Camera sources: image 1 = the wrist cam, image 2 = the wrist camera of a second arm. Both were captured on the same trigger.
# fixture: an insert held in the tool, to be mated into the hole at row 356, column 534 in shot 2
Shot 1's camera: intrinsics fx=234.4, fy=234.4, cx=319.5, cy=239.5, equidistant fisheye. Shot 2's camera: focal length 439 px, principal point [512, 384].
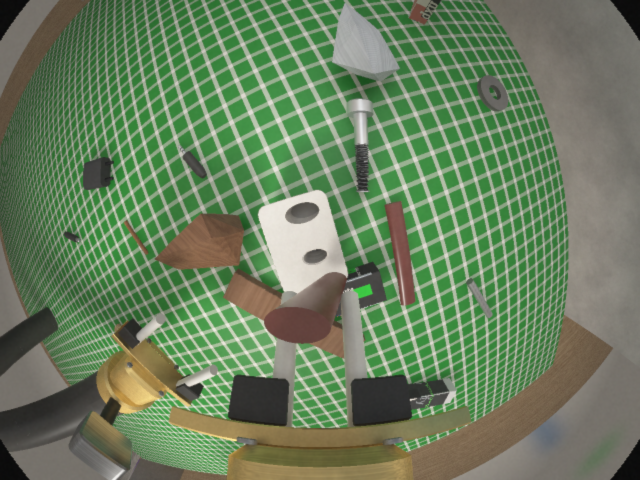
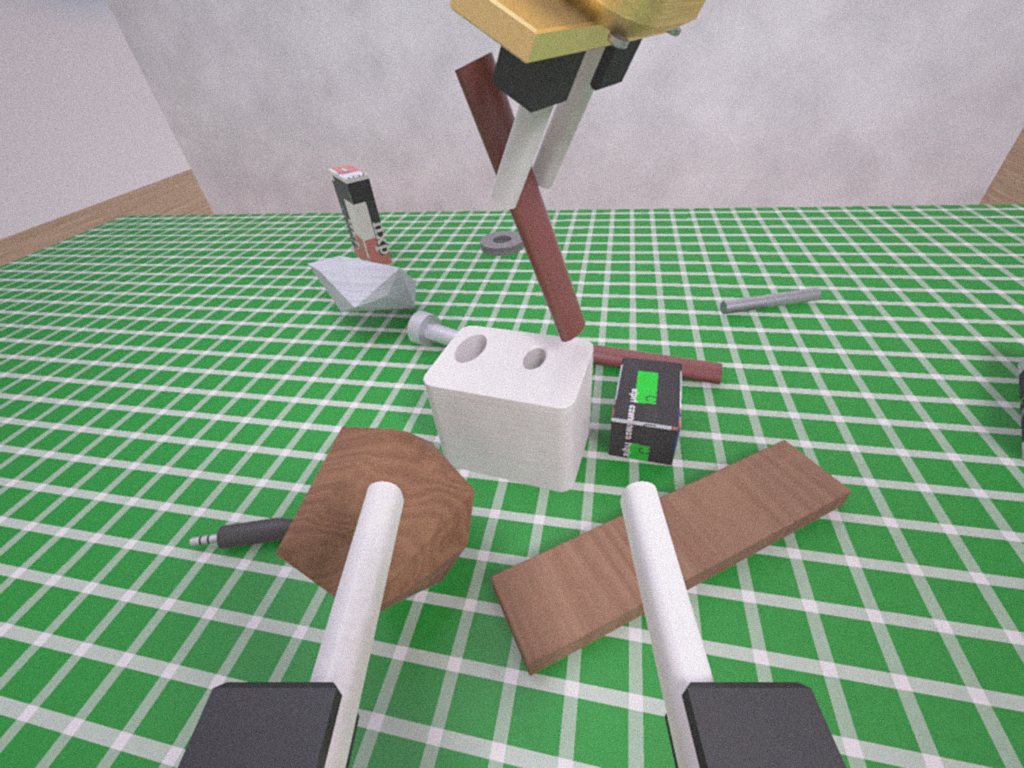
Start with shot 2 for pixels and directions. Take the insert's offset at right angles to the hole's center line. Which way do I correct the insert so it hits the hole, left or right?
left

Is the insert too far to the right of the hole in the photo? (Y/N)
Y

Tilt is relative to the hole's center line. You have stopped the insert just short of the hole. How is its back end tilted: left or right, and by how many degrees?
Left, 18°

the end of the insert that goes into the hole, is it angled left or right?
right

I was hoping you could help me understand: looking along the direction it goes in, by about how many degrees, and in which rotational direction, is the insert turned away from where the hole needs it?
16° clockwise

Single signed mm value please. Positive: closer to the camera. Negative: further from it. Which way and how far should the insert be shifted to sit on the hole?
4.5

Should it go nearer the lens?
Yes

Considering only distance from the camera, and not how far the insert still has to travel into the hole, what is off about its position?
It is too far from the camera
